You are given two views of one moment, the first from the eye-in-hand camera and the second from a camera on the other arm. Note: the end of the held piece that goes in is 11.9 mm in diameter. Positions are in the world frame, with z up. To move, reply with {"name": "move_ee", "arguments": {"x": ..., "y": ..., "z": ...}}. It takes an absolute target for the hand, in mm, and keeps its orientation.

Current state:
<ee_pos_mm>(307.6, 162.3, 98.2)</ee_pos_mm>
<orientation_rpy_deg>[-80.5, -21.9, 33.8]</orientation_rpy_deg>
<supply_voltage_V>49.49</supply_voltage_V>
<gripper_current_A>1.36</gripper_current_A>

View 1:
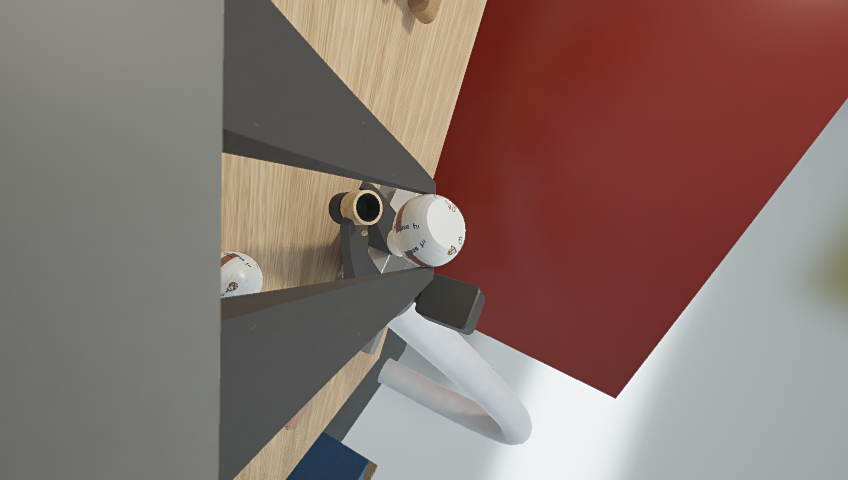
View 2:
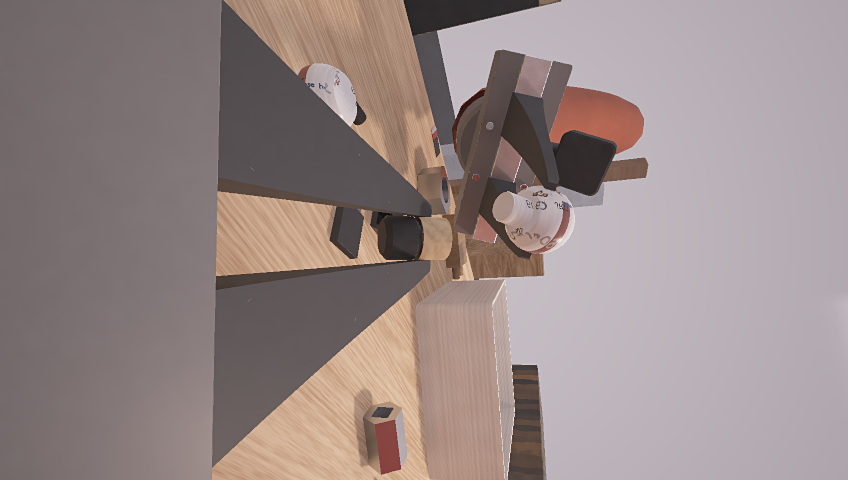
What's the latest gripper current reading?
1.36 A
